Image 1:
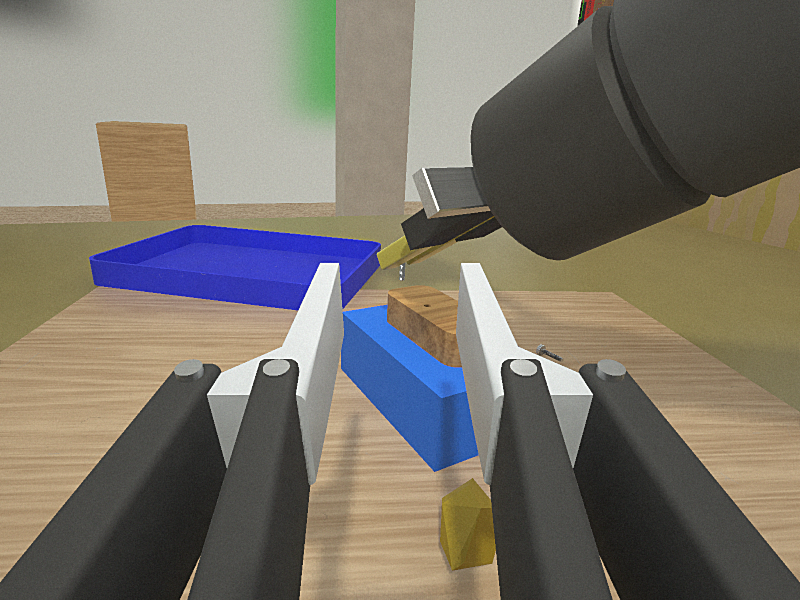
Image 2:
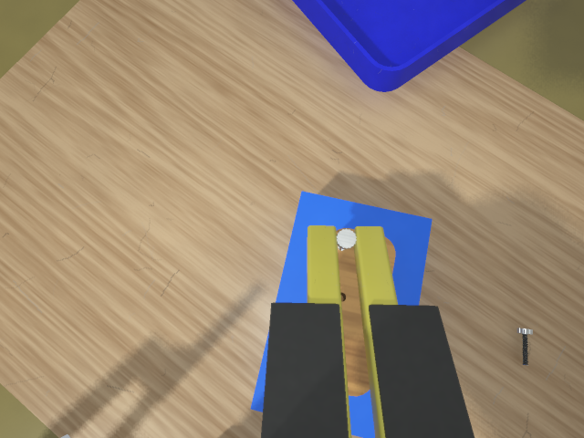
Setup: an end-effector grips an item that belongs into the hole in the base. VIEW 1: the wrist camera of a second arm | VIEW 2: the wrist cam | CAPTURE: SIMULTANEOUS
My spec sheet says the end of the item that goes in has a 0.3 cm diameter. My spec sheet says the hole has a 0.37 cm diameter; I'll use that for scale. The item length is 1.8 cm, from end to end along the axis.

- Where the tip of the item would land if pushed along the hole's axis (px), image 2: (339, 250)
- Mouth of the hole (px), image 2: (341, 297)
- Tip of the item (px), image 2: (341, 247)
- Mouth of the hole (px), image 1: (427, 305)

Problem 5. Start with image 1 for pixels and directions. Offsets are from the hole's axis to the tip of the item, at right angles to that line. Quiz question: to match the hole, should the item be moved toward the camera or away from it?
Toward it

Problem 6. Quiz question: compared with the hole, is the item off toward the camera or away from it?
Away from it
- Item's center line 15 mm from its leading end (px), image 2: (345, 239)
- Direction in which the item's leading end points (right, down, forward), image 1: [-0.05, 0.94, 0.35]
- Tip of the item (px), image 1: (401, 279)
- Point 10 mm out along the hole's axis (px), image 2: (344, 295)
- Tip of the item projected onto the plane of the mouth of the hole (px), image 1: (401, 295)
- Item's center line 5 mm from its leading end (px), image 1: (402, 270)
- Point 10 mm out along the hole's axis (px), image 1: (428, 286)
